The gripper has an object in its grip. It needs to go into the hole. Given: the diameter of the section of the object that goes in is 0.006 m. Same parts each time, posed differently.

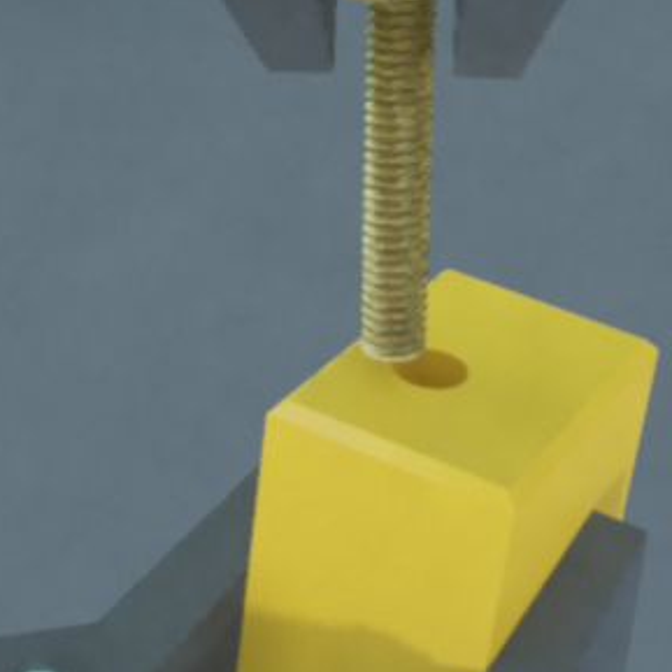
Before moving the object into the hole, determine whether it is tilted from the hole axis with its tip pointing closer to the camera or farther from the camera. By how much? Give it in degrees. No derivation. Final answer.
4.4 degrees closer

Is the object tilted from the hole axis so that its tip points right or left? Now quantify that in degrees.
6.2 degrees right

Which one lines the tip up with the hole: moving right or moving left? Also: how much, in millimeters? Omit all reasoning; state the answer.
3.6 mm right

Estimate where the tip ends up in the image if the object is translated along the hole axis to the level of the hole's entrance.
(390, 366)

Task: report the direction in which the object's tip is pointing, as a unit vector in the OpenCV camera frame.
[-0.03, 0.94, 0.34]

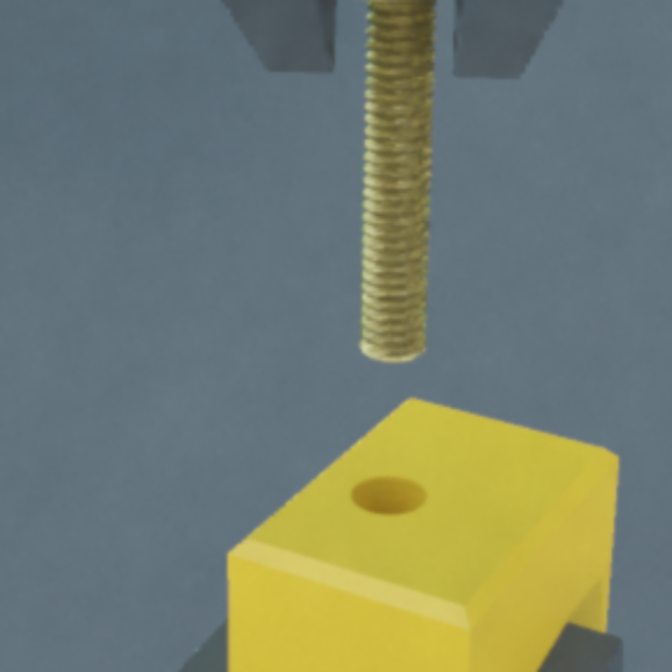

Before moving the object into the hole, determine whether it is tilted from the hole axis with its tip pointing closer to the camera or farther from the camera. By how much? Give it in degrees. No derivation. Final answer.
0.0 degrees

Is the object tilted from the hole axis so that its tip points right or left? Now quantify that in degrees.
0.0 degrees

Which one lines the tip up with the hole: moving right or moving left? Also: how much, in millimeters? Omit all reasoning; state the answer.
0.0 mm

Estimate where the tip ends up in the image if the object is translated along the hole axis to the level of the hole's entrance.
(388, 493)

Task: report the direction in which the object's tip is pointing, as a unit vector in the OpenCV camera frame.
[-0.03, 0.94, 0.34]

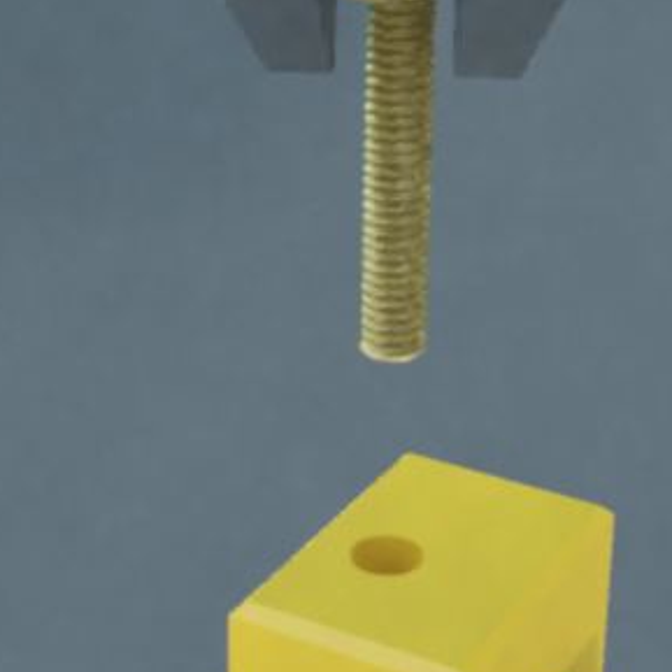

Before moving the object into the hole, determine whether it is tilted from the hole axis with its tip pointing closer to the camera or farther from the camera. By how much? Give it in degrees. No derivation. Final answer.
0.0 degrees

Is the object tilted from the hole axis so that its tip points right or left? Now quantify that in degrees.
0.0 degrees

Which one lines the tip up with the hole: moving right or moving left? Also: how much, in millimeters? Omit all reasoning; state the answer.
0.0 mm

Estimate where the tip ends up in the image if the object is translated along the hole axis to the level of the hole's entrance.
(387, 555)

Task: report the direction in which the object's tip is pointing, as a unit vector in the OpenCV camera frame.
[-0.03, 0.94, 0.34]

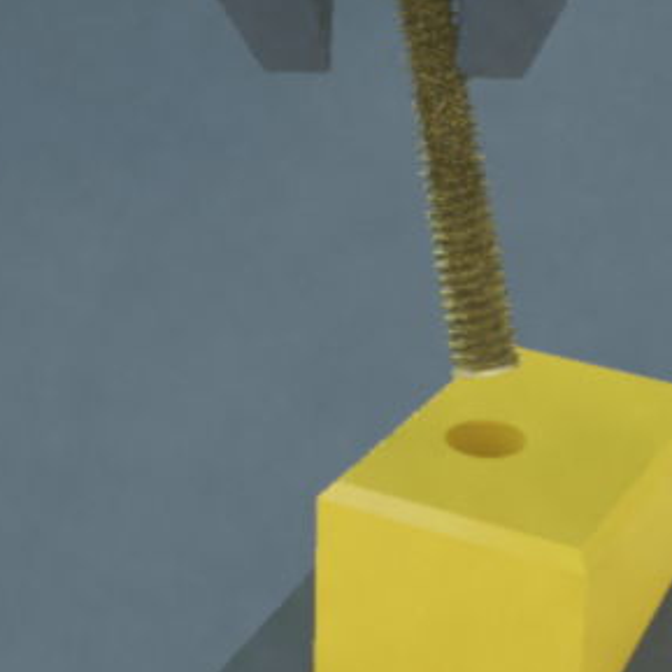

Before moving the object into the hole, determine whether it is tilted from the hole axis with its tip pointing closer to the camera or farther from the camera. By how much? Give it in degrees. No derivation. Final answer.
15.7 degrees closer

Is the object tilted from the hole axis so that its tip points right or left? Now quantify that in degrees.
11.9 degrees right

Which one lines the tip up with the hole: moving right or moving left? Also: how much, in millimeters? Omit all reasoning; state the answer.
0.2 mm right

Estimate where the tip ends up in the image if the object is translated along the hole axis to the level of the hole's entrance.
(483, 445)

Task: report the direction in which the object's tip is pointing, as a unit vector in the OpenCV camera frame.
[0.16, 0.99, 0.05]

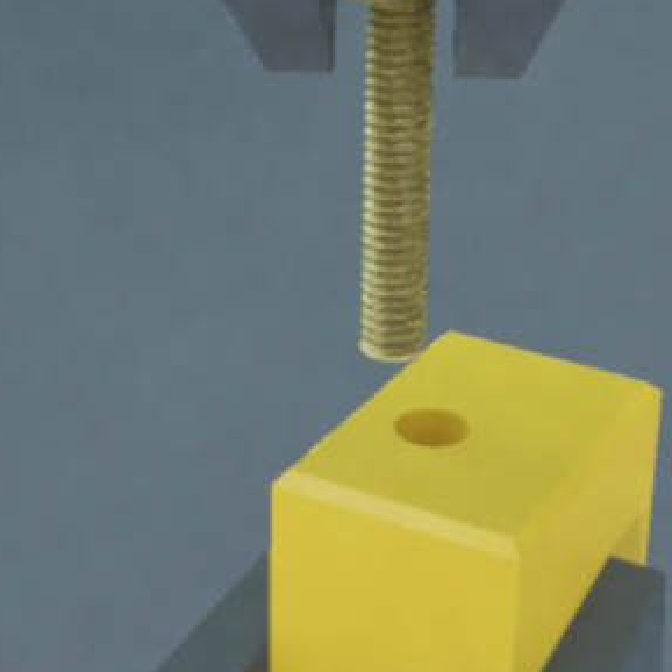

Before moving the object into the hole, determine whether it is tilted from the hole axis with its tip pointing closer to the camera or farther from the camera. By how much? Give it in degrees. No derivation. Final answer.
1.7 degrees closer

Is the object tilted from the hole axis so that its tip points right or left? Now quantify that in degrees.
0.4 degrees right

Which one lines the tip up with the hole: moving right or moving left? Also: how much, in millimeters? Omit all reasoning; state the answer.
3.8 mm right

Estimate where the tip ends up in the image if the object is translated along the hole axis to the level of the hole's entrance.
(390, 427)

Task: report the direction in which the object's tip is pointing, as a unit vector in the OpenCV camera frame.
[-0.03, 0.94, 0.34]

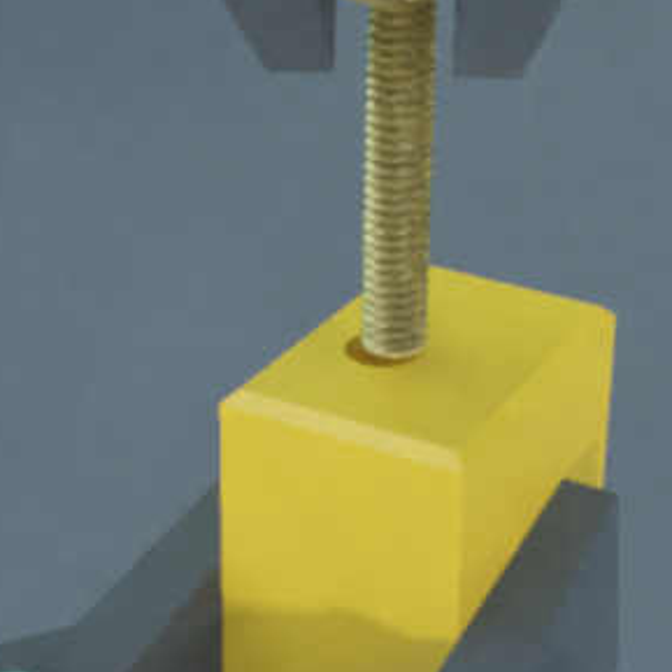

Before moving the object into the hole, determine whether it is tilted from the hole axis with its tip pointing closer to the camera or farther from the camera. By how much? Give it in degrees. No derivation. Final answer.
0.0 degrees

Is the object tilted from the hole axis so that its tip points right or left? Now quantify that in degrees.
0.0 degrees

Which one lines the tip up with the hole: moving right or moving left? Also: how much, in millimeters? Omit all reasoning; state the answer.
1.0 mm left

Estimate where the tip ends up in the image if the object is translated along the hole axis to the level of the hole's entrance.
(393, 356)

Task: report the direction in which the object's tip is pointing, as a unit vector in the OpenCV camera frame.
[-0.03, 0.93, 0.37]

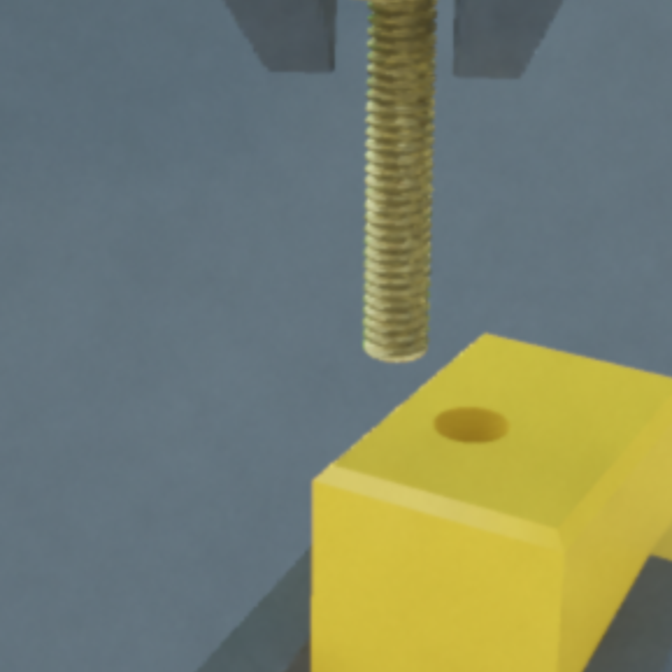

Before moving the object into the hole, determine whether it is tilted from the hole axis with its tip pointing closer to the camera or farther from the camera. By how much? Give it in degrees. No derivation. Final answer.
0.0 degrees

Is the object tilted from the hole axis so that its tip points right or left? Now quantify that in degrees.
0.3 degrees right

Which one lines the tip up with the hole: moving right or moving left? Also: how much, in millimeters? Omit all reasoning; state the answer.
7.0 mm right

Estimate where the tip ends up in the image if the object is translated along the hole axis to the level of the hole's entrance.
(393, 424)

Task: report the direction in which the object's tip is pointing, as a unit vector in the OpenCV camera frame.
[-0.02, 0.94, 0.34]

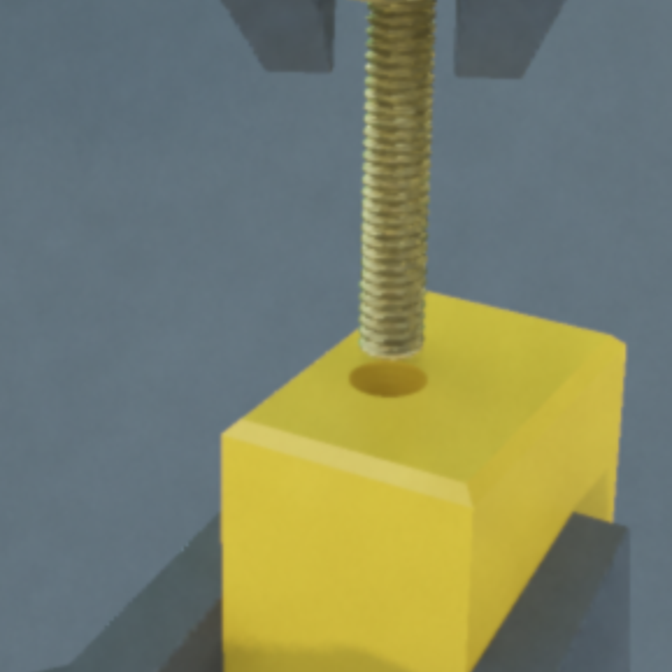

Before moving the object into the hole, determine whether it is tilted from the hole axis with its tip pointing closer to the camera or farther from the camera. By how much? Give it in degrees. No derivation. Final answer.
0.1 degrees farther

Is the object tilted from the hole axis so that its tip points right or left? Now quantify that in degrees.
0.2 degrees left

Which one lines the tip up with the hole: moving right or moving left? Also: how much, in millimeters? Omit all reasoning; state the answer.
0.2 mm left

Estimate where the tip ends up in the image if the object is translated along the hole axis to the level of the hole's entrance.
(390, 365)

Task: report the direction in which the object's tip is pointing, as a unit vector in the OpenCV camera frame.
[-0.03, 0.93, 0.35]
